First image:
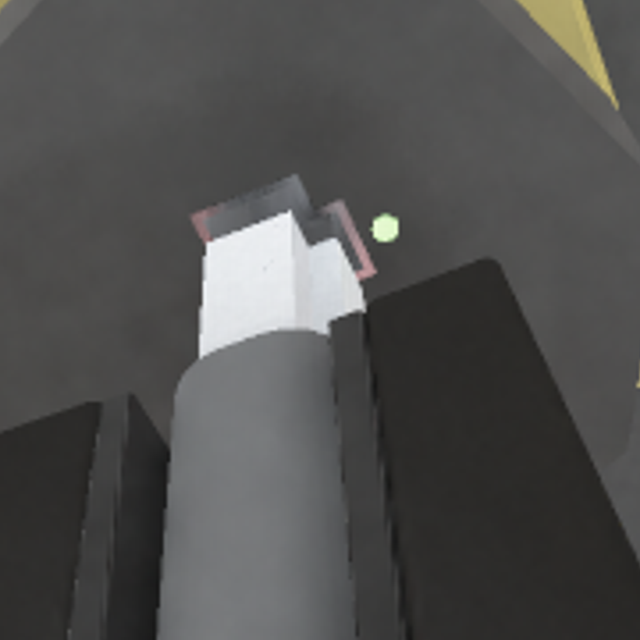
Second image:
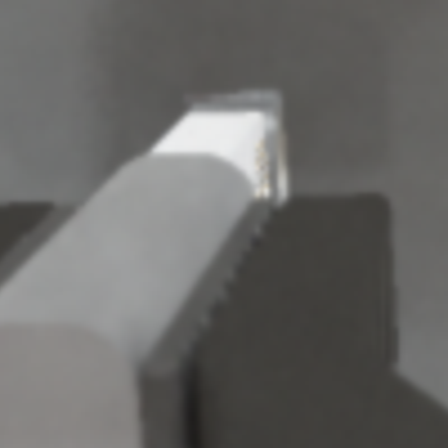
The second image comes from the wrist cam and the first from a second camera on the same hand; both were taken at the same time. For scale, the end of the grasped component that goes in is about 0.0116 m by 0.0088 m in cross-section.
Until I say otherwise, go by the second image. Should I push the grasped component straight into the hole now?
Yes. It's lined up and straight, so guide it straight in.
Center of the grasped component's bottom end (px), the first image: (280, 287)
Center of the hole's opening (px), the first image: (279, 266)
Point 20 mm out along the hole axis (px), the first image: (285, 436)
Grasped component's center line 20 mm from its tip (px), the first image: (286, 467)
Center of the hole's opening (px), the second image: (237, 168)
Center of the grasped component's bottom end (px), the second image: (230, 178)
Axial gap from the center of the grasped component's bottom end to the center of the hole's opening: 2.9 mm
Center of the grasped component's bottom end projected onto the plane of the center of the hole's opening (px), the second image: (237, 168)
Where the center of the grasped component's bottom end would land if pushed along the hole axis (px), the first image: (279, 266)
